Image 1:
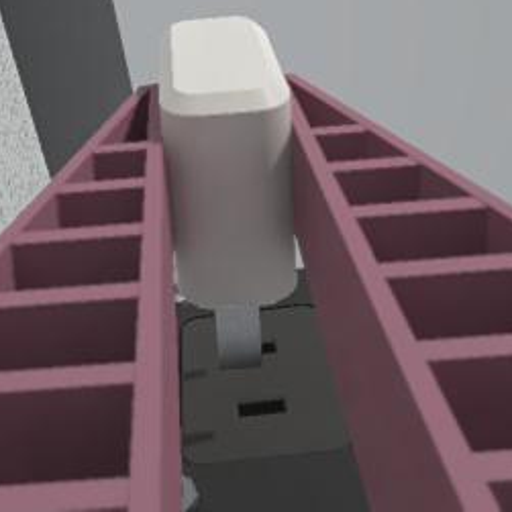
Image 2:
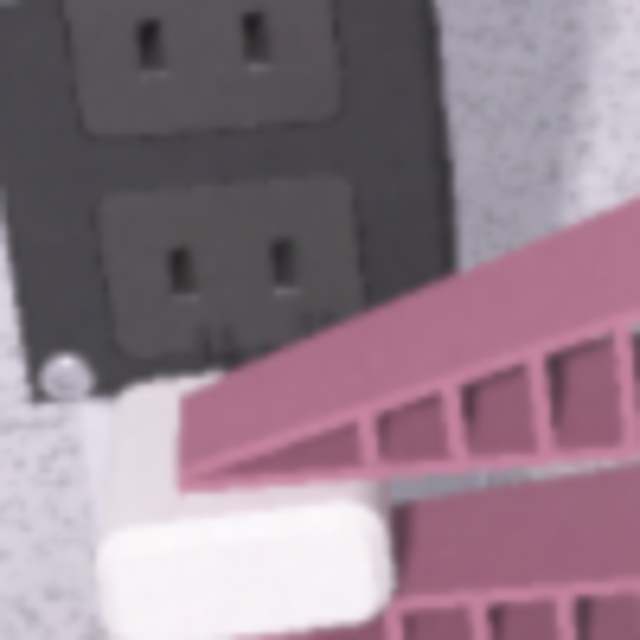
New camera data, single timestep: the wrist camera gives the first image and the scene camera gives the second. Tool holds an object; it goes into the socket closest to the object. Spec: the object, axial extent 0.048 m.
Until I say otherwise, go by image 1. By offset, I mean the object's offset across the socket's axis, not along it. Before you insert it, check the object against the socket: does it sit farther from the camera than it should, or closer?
Closer
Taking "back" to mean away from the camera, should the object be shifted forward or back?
back
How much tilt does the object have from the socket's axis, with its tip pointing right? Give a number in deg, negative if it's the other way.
-4.5
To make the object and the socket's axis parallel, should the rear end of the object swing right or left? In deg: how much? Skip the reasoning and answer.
left, 4.5°
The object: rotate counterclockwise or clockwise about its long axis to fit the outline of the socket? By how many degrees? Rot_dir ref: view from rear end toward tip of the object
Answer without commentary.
clockwise, 1.5°
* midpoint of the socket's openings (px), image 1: (256, 375)
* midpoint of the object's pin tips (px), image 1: (236, 336)
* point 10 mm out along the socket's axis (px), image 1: (248, 326)
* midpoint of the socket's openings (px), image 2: (233, 270)
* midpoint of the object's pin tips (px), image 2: (256, 337)
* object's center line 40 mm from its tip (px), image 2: (246, 539)
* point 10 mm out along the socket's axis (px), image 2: (229, 320)
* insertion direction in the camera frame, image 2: [-0.09, -0.45, 0.89]
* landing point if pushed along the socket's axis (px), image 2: (259, 281)
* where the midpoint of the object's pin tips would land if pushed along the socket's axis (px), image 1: (245, 391)
